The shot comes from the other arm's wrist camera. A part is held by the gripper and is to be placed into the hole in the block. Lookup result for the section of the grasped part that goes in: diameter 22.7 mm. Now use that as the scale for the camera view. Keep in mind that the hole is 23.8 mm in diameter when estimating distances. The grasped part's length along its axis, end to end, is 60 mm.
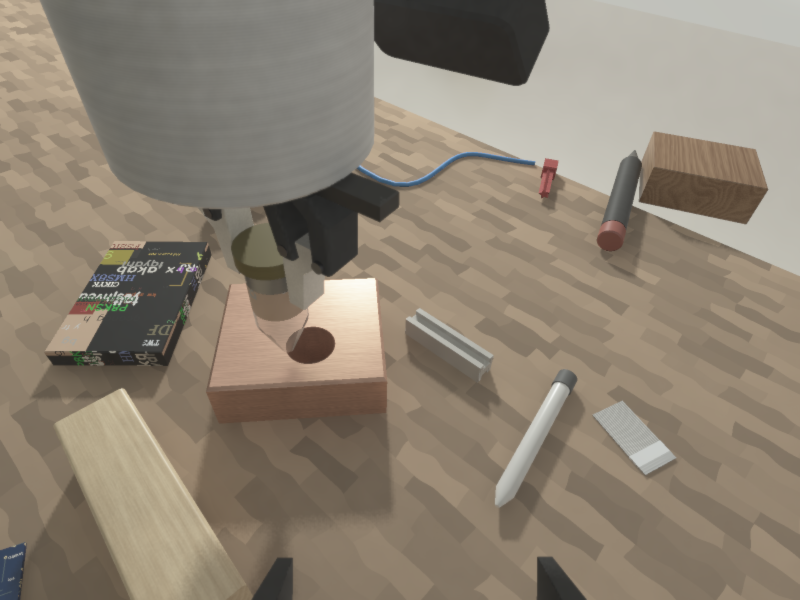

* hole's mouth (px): (310, 344)
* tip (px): (288, 347)
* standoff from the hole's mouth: 8.4 mm
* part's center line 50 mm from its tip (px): (272, 263)
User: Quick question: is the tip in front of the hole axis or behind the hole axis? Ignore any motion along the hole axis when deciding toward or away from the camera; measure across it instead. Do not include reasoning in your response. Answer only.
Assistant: in front
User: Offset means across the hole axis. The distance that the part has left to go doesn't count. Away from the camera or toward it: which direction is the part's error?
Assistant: Toward the camera.
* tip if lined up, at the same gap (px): (308, 333)
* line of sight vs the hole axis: 41°
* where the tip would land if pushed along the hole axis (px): (290, 359)
